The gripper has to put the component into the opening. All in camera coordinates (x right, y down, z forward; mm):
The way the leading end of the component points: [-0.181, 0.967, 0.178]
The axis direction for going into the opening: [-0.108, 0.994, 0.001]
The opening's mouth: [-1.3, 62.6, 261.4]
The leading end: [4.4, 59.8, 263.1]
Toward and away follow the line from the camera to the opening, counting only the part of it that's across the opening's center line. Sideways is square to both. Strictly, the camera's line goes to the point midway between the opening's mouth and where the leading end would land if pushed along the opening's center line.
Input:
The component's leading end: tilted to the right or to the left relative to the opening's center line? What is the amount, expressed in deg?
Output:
left, 5 degrees

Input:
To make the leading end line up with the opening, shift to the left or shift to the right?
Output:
left

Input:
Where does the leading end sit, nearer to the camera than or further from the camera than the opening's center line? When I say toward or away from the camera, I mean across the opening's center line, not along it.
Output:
further

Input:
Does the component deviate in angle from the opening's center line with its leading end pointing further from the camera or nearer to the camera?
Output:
further
